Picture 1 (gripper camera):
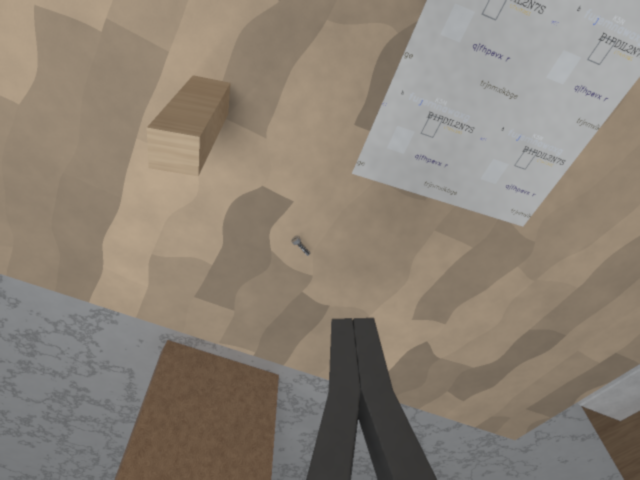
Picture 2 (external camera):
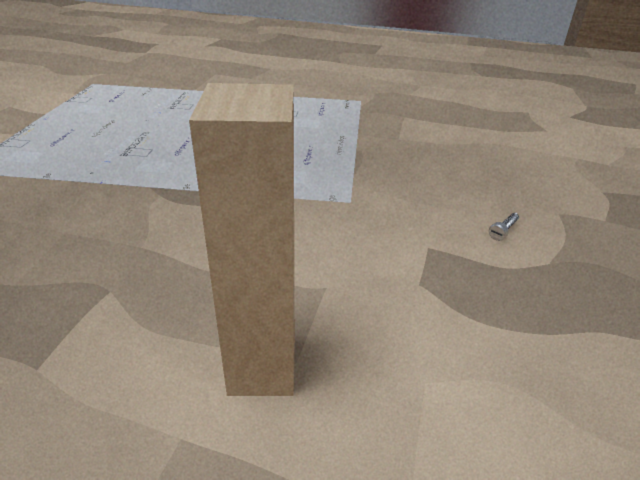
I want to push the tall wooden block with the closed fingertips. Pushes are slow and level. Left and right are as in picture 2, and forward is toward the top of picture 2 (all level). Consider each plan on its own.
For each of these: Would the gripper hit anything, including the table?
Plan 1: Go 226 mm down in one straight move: No
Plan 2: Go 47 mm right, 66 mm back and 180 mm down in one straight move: No
